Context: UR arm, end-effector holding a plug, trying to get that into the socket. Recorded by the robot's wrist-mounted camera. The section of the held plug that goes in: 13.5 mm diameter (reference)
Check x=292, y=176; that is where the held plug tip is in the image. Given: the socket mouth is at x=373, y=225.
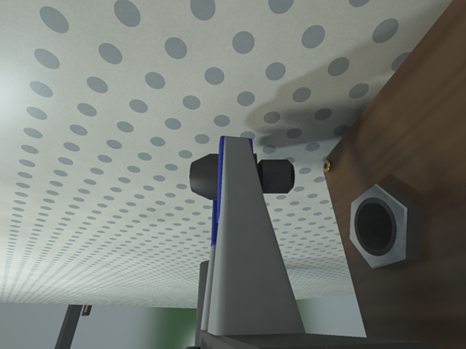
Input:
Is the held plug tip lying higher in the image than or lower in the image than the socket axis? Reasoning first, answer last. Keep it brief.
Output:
Leading end at x=292, y=176, socket at x=373, y=225
Gap along the axis ≈ 15.4 mm
Pushed straight in, it lands at x=328, y=179
Its miss has a component of 42.7 px toward the top of the picture
Scale that way ≈ 2.9 px/mm
Offset = 42.7 / 2.9 = 14.7 mm
Answer: Higher
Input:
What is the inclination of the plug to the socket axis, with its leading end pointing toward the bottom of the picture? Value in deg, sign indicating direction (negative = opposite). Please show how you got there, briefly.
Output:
Leading end at x=292, y=176
30 mm back along its center line: x=215, y=176
If it were straight, that would be at x=215, y=170
The difference has a component of 5.3 px toward the bottom of the picture
At about 2.6 px/mm, that's 5.3 / 2.6 = 2.0 mm
Its back end leans asin(2.0 / 30) = 4° that way, so its leading end points toward the top of the picture
Answer: -4
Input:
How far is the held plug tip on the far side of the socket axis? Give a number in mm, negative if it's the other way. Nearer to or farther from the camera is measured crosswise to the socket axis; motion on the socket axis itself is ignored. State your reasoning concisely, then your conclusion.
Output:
Leading end at x=292, y=176, socket at x=373, y=225
Gap along the axis ≈ 15.4 mm
Pushed straight in, it lands at x=328, y=179
Its miss has a component of 44.6 px to the far side
Scale that way ≈ 1.8 px/mm
Offset = 44.6 / 1.8 = 24.8 mm
Answer: 24.8
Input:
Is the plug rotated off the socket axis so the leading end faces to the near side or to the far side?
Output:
Near side
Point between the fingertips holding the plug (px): x=230, y=162
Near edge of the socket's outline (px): x=392, y=230
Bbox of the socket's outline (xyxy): [357, 202, 392, 250]
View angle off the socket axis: 51°
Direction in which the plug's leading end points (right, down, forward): [1.00, -0.01, -0.03]
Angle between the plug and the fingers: 92°
